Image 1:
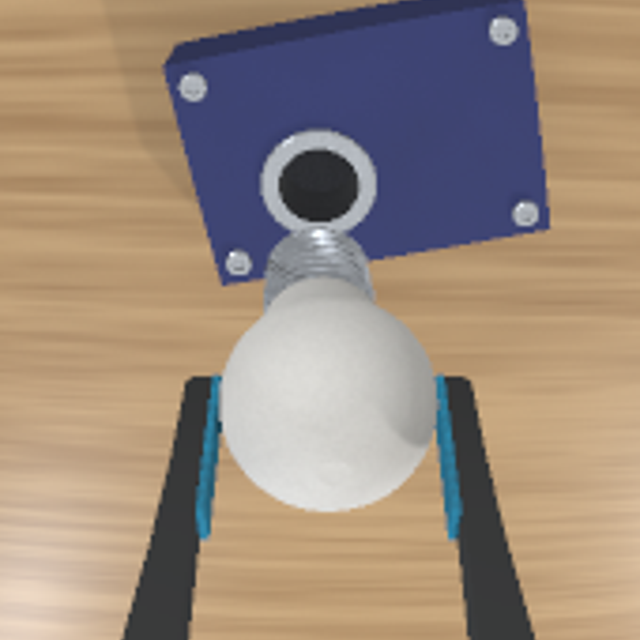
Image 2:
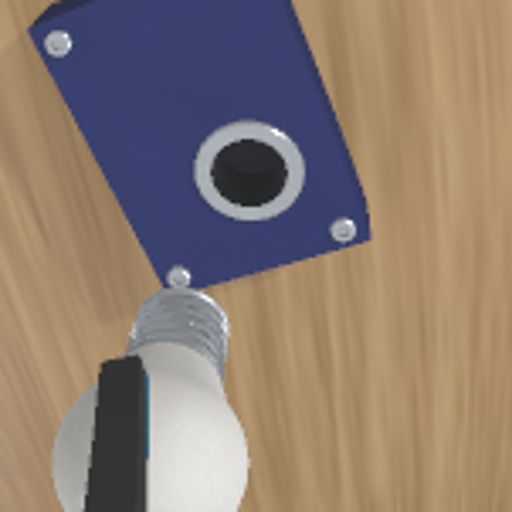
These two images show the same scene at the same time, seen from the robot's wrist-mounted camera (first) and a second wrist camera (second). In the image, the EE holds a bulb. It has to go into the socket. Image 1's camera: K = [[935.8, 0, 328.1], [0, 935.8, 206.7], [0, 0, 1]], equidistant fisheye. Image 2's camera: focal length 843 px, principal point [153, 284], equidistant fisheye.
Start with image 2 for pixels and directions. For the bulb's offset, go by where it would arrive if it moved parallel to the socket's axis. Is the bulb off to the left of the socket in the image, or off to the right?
It's off to the left.
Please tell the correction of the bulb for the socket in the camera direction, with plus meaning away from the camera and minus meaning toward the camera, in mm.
-2.7 mm
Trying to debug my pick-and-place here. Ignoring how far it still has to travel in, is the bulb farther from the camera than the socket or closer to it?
Farther
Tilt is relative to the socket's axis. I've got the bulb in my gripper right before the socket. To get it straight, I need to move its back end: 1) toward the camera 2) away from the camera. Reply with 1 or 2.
2
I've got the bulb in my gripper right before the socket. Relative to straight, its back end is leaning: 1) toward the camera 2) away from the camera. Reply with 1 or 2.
1
